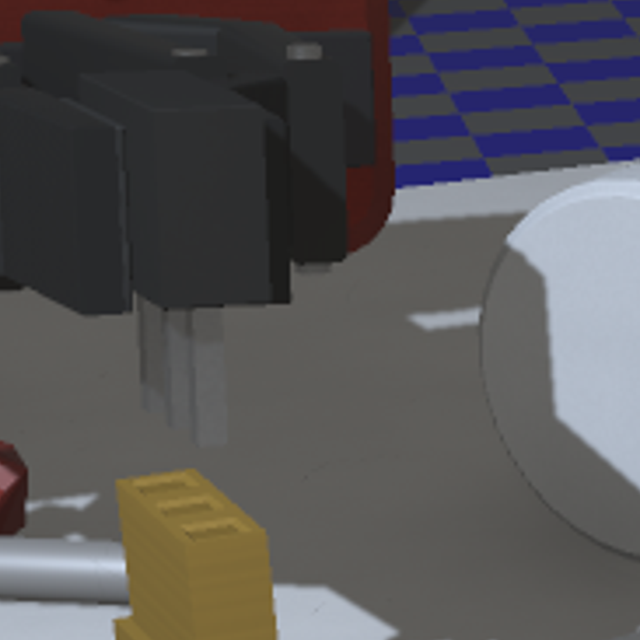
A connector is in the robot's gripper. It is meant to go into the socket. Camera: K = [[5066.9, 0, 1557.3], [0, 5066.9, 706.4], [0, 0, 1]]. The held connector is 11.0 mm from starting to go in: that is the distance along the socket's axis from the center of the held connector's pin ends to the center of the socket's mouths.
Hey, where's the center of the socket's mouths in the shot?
(189, 505)
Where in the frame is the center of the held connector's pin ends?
(184, 426)
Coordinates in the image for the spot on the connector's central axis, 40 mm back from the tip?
(169, 103)
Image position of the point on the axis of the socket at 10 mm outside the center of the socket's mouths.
(180, 428)
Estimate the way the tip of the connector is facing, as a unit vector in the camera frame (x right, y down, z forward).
[-0.02, 0.97, 0.24]
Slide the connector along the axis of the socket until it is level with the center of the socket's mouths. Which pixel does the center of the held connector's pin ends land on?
(194, 511)
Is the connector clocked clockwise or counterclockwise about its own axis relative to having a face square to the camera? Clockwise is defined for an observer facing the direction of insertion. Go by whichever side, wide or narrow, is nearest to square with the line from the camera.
counterclockwise
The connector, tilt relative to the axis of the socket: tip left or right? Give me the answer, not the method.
left
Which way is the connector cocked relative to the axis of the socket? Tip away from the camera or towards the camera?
towards
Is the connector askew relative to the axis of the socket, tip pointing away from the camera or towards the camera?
towards
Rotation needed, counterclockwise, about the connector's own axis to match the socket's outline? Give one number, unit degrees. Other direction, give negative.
0.0
